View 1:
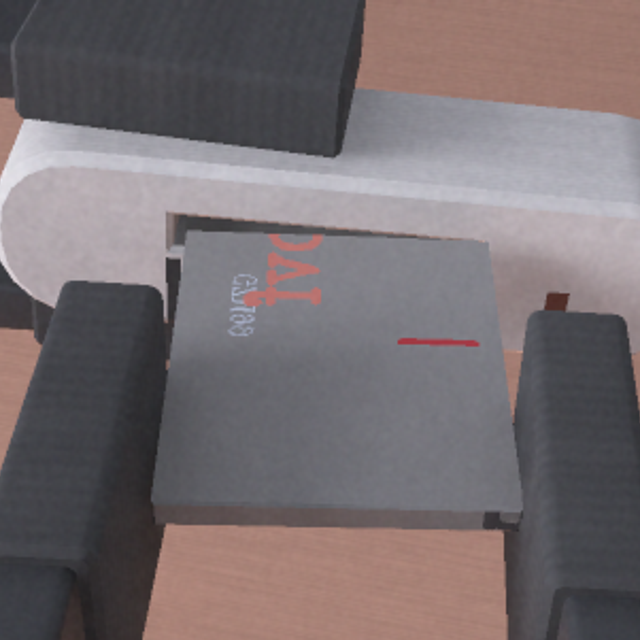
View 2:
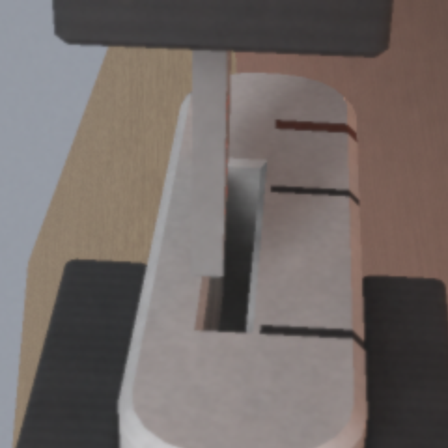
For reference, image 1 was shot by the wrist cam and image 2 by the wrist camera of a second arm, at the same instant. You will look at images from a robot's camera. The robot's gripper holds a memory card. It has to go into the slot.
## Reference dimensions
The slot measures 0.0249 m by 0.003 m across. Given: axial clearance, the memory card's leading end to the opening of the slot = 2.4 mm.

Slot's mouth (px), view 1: (324, 246)
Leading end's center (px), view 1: (338, 245)
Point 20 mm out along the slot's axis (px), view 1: (311, 398)
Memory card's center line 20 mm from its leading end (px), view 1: (338, 401)
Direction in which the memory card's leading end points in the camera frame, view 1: [-0.04, -0.68, 0.73]
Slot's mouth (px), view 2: (234, 236)
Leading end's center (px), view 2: (212, 199)
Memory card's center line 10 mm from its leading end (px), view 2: (214, 69)
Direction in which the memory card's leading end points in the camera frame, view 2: [-0.06, 0.81, 0.59]
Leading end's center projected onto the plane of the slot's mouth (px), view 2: (212, 228)
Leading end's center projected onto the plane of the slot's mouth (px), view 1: (339, 229)
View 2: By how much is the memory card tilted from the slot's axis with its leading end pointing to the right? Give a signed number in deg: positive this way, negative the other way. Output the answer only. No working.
0
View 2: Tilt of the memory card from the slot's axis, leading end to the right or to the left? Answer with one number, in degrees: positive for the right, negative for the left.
0
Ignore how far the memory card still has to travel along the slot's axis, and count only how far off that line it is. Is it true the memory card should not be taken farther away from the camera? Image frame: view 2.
Yes
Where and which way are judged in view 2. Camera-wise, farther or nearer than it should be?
Farther
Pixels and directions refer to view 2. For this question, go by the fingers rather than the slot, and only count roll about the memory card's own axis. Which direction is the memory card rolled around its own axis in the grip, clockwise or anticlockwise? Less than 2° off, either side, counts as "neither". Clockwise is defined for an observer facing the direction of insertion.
neither
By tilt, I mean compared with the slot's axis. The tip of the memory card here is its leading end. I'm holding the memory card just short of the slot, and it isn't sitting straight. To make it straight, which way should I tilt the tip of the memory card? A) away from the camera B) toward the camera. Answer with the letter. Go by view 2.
A
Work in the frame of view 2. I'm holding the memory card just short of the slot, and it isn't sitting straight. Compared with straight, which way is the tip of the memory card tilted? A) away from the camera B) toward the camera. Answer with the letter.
B
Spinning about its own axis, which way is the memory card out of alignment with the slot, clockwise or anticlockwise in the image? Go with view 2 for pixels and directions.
It's out anticlockwise.
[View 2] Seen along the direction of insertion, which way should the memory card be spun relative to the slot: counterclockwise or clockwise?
It should be spun clockwise.
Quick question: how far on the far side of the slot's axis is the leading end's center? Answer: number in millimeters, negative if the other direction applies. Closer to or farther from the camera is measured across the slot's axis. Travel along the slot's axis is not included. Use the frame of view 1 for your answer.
-1.8
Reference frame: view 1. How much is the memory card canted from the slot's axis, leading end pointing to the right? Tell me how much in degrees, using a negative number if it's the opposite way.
-2
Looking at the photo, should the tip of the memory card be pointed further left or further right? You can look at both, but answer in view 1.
It should be pointed further right.
